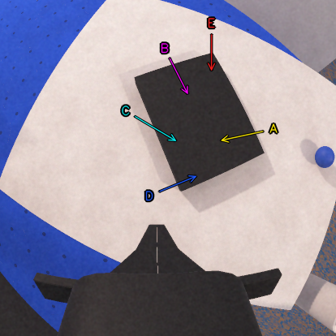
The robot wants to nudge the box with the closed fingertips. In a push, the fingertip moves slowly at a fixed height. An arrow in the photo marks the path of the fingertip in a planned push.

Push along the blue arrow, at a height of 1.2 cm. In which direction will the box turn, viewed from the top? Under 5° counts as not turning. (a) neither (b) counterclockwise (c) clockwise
b

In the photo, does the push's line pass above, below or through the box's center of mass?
Below it

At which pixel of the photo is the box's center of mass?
(198, 116)

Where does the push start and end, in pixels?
From (159, 191) to (195, 176)
